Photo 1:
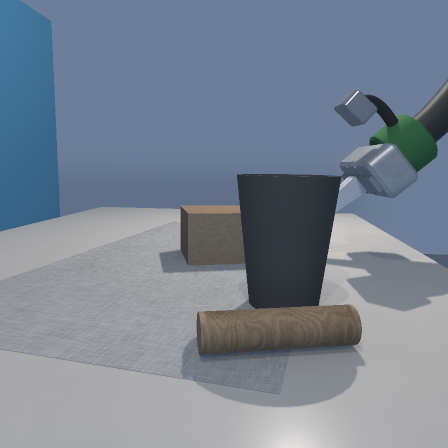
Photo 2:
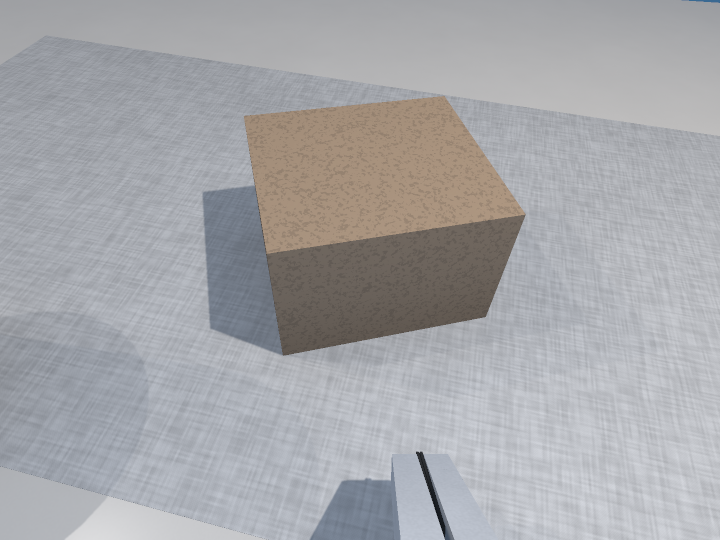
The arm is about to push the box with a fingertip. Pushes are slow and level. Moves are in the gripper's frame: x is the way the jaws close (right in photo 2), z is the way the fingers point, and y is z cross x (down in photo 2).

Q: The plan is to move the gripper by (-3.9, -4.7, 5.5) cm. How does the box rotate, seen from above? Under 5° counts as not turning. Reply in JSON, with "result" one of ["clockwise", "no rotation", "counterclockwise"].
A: {"result": "clockwise"}

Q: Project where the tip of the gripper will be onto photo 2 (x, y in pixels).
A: (303, 275)

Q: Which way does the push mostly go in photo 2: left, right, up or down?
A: up

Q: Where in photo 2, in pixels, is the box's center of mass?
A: (367, 219)

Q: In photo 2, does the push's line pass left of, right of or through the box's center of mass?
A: Left of it

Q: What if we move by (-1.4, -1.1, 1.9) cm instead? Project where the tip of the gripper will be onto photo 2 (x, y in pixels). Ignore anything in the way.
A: (368, 402)

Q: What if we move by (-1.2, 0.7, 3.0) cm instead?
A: (372, 438)

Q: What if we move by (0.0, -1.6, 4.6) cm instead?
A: (402, 362)

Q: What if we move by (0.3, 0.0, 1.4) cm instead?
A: (422, 443)

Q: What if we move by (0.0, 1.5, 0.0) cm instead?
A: (416, 513)

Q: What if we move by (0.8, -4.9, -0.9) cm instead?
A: (460, 309)
